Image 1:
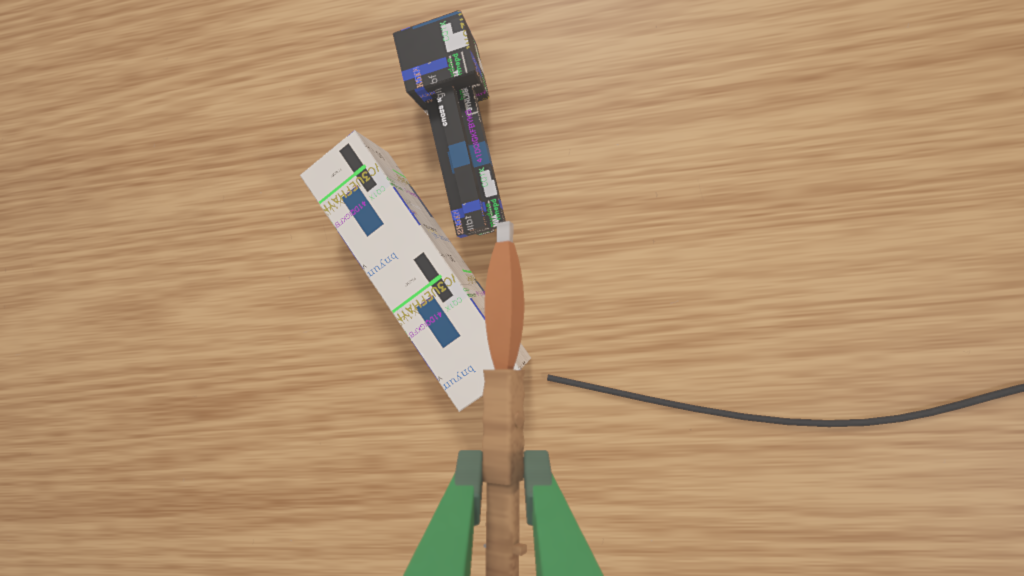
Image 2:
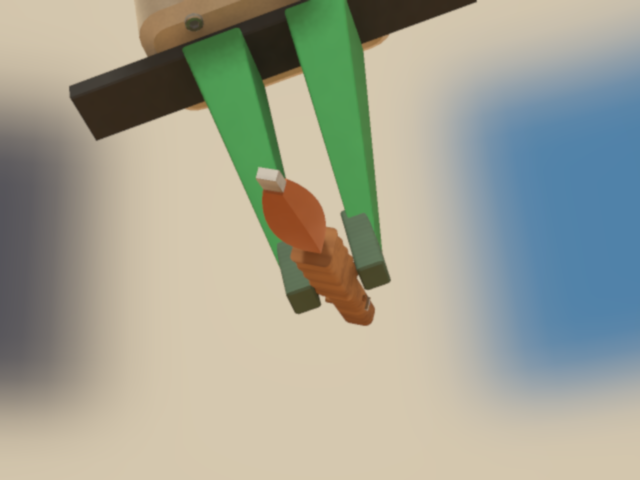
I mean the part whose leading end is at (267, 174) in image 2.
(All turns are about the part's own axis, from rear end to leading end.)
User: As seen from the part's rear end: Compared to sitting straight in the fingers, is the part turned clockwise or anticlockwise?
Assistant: Anticlockwise
